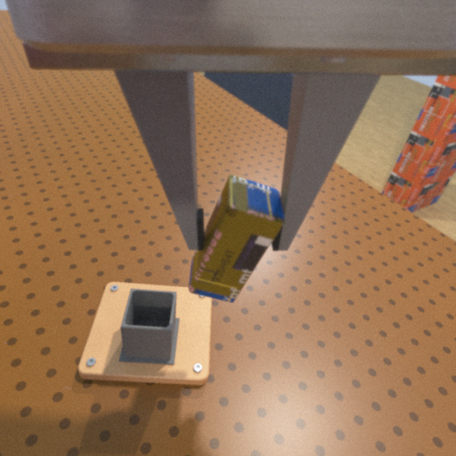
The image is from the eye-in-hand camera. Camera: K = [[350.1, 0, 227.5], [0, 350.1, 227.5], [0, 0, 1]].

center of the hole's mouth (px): (150, 308)
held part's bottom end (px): (212, 279)
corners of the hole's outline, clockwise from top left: (132, 289), (174, 292), (169, 327), (123, 324)
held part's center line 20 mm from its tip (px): (230, 245)
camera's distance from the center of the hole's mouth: 16.8 cm
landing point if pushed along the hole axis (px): (206, 322)
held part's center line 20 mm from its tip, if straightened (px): (217, 242)
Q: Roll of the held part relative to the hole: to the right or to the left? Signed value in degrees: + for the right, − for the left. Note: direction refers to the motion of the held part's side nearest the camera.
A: 0
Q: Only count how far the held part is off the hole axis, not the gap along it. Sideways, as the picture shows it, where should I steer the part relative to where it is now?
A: Further left
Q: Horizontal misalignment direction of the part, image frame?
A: right
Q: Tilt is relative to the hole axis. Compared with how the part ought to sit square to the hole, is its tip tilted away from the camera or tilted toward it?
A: Away from the camera
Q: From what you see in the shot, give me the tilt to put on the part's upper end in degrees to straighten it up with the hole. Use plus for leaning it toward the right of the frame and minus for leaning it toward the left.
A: -14°
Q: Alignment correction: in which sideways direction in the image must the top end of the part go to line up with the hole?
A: Left
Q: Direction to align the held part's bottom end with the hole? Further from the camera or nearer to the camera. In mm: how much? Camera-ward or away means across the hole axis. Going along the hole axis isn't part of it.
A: 7 mm further
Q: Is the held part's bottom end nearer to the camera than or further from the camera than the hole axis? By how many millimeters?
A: 7 mm nearer
